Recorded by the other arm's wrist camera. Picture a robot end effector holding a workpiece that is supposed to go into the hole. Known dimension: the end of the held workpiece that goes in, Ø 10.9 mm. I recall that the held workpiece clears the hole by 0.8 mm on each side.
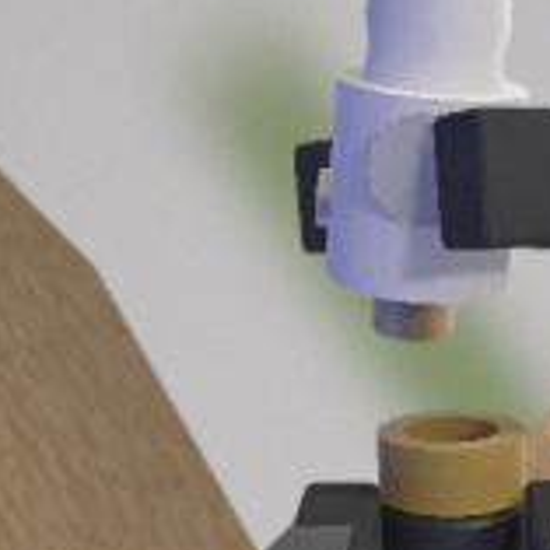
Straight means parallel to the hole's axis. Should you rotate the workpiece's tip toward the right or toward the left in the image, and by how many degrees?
Toward the right, 5.9°
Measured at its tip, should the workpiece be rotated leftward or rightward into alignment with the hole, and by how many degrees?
Rightward, 5.9°
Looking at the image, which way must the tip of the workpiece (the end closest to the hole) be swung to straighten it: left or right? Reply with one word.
right
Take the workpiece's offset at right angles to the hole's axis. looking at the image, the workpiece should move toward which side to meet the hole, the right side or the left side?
the right side
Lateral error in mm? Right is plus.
-5.0 mm
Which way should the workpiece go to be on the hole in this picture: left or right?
right
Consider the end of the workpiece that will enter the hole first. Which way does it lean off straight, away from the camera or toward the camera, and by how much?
Away from the camera, 9.3°
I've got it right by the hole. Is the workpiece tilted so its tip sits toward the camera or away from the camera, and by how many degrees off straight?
Tip away from the camera, 9.3°
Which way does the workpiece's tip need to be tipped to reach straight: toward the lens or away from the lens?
Toward the lens, by 9.3°.
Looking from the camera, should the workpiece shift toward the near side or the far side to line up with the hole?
Near side
